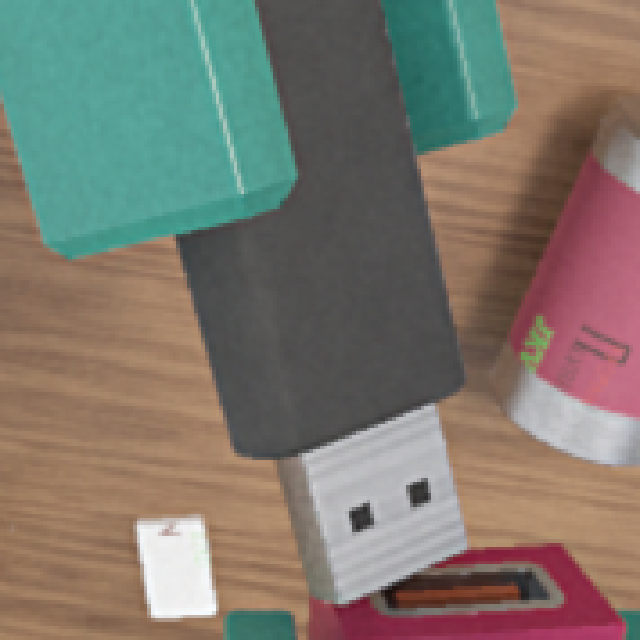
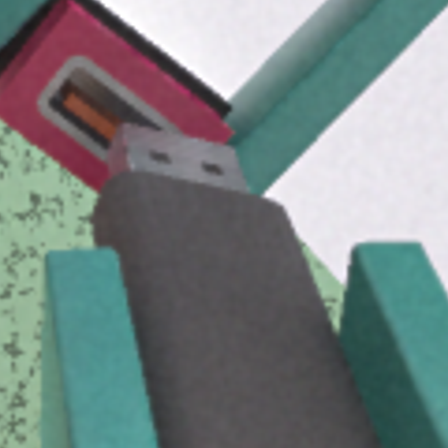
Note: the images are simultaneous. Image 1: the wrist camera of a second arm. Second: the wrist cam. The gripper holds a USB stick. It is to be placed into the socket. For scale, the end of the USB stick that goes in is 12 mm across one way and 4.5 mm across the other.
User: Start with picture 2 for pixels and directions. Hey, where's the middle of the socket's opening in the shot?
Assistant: [111, 122]

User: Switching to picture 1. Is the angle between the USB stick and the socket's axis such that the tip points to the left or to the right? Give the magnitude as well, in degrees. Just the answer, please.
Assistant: right, 17 deg

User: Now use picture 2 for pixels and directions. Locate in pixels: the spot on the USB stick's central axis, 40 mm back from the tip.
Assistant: [248, 420]

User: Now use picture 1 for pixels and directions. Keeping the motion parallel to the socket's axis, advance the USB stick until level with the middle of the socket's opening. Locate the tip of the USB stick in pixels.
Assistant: [388, 602]

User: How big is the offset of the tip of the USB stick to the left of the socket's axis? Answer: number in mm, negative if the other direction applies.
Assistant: 5

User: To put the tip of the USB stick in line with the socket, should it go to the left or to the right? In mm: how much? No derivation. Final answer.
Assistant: right, 5 mm

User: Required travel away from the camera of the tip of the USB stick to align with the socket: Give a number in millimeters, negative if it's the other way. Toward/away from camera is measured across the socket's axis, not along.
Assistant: 3

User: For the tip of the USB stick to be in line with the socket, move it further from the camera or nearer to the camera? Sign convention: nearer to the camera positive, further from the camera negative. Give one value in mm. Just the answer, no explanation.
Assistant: -3

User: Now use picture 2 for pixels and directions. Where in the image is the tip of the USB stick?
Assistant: [169, 152]

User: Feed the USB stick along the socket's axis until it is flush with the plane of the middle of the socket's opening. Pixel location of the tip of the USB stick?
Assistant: [166, 147]

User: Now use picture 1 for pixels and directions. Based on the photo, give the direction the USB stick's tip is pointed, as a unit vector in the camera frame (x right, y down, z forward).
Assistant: [0.27, 0.93, 0.24]

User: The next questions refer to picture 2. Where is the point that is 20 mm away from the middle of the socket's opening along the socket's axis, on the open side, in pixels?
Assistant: [129, 162]

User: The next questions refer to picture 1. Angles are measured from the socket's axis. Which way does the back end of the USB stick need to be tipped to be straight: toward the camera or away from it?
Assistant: The back end needs to be tipped toward the camera.

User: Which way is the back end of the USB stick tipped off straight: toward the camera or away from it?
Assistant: The back end is tipped away from the camera.

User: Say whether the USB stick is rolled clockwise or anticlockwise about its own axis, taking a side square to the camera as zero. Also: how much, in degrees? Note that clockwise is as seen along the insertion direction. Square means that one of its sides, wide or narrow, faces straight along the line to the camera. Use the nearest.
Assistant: anticlockwise, 32 deg

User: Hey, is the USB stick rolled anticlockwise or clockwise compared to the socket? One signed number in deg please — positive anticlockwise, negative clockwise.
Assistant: 22

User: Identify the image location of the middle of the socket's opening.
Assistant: [461, 589]

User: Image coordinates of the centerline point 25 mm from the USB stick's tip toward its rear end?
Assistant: [308, 246]

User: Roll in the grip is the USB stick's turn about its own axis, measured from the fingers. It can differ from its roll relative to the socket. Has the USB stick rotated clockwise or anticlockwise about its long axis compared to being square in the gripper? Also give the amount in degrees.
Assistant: clockwise, 16 deg

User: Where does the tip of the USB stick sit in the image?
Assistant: [390, 574]

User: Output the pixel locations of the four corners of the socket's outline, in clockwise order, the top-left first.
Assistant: [372, 578], [530, 568], [553, 600], [389, 610]
